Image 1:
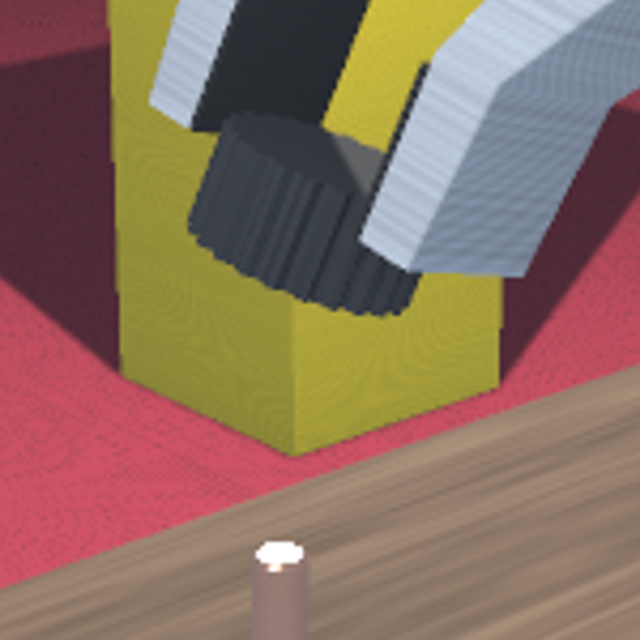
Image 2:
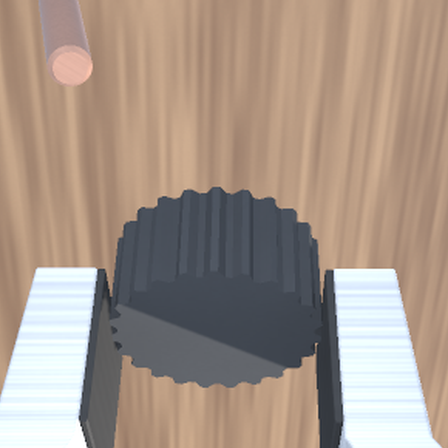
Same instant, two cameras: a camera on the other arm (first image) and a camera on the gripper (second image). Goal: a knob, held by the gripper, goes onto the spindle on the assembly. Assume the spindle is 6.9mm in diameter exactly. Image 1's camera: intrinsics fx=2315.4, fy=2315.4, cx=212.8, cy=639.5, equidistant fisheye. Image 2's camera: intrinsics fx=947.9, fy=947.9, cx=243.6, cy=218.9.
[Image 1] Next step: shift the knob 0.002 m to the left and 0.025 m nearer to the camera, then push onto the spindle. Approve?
No. Tilt the knob's rear end 21° to the left, pivoting on its leading end. Then make that move, and push it straight on.
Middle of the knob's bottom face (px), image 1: [297, 263]
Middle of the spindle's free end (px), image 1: [280, 553]
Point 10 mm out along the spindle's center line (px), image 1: [280, 475]
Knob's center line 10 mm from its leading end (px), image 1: [327, 189]
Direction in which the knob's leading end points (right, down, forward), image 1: [-0.34, 0.84, 0.43]
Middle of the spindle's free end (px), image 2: [70, 68]
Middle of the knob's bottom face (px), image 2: [218, 253]
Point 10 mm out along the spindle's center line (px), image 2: [75, 97]
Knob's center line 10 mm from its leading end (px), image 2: [216, 311]
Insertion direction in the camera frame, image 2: [-0.22, -0.55, 0.81]
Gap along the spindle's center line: 0.027 m
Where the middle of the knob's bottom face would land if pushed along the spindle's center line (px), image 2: [185, 160]
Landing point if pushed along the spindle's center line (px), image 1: [298, 464]
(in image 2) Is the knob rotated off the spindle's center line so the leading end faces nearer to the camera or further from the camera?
Nearer
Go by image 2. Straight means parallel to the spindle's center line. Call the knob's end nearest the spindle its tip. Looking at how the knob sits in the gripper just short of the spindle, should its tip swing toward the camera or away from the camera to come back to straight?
Its tip should swing 14° away from the camera.
